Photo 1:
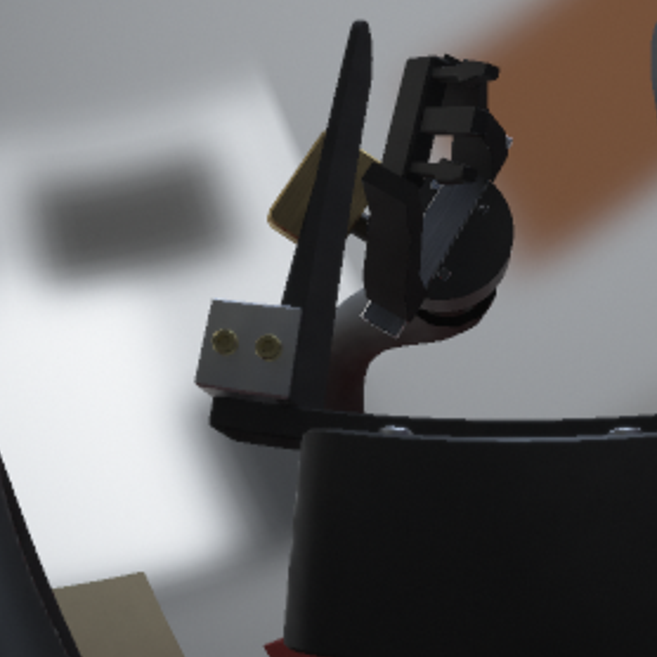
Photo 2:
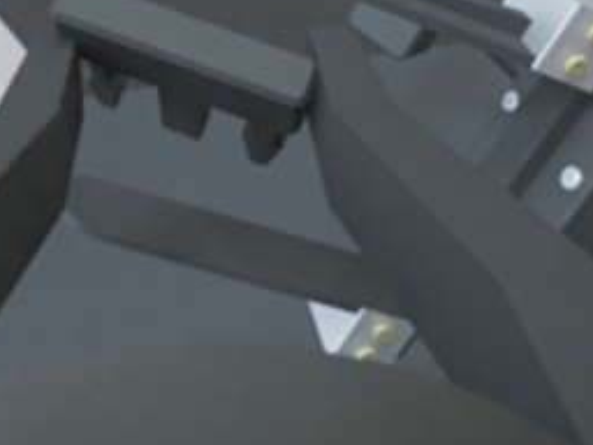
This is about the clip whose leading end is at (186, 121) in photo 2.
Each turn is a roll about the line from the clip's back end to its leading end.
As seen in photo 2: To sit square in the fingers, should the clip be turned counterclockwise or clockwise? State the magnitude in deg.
22.5 degrees counterclockwise
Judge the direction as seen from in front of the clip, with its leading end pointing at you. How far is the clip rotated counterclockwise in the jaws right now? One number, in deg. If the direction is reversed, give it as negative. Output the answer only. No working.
22.5
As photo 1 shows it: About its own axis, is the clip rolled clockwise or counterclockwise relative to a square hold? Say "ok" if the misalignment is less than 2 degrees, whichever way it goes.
Counterclockwise
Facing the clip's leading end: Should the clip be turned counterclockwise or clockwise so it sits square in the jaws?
Clockwise
